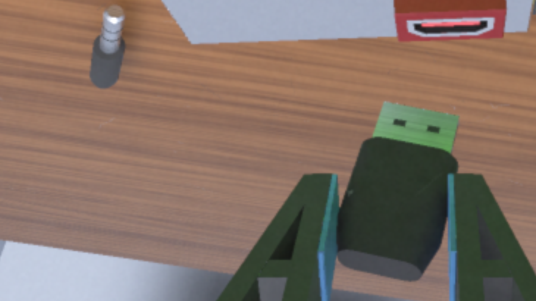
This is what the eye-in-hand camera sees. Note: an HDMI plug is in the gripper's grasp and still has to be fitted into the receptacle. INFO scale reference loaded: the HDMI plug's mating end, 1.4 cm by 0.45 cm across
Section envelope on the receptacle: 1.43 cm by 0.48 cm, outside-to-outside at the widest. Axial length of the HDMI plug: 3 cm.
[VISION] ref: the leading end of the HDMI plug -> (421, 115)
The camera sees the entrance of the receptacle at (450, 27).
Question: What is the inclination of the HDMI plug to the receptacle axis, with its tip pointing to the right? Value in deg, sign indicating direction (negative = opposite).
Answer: 13.3

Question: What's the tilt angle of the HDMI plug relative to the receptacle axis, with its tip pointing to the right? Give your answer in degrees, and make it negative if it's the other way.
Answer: 13.3

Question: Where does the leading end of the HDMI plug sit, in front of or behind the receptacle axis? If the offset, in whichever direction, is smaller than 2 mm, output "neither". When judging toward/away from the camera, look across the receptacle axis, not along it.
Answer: neither

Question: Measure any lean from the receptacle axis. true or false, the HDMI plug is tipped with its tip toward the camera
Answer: false

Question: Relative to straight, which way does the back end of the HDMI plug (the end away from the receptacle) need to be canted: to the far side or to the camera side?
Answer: Far side

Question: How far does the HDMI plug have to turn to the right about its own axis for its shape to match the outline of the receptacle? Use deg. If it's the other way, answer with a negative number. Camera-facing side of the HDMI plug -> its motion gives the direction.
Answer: -1.8

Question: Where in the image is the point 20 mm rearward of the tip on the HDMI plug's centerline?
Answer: (395, 208)

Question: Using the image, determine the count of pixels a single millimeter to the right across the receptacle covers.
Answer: 5.1

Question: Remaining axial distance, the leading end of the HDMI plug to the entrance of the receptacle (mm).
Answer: 18.0 mm

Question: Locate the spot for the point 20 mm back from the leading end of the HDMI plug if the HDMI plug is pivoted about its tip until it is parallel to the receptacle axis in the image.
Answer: (424, 225)

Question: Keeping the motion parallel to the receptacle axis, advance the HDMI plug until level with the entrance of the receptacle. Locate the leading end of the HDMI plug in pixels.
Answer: (419, 28)
